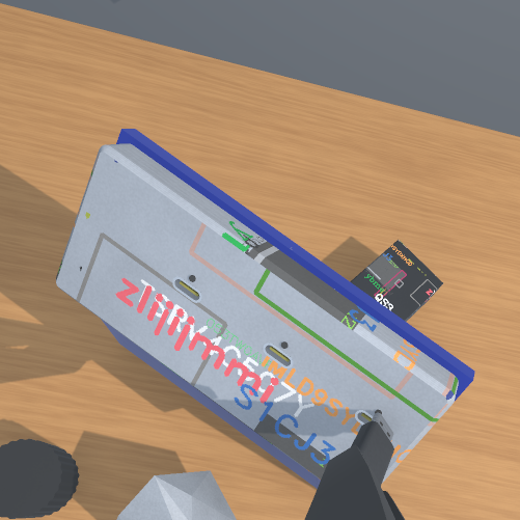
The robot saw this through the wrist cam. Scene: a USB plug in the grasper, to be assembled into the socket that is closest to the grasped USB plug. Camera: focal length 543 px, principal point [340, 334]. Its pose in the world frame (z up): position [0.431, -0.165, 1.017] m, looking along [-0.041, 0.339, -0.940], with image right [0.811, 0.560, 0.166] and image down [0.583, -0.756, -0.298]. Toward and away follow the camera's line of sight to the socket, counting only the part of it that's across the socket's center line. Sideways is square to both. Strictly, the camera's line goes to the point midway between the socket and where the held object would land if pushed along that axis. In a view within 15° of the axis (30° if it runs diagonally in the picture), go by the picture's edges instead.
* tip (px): [383, 424]
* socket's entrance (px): [370, 422]
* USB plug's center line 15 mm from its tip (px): [370, 454]
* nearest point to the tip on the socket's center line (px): [369, 424]
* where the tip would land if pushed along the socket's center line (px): [384, 422]
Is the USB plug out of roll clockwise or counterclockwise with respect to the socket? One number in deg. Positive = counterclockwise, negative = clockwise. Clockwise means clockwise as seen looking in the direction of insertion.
-24
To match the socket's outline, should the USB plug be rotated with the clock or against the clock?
against
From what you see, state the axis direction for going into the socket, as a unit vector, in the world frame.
[0.00, 0.73, -0.68]
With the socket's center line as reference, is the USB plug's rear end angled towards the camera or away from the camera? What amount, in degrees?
0 degrees
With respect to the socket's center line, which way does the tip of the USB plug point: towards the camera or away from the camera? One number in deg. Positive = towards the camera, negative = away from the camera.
0
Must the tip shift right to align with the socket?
no
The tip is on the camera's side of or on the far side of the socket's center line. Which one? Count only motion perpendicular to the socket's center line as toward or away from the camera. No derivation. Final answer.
camera's side
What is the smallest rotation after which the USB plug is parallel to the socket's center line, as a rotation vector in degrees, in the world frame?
[0, 0, 0]
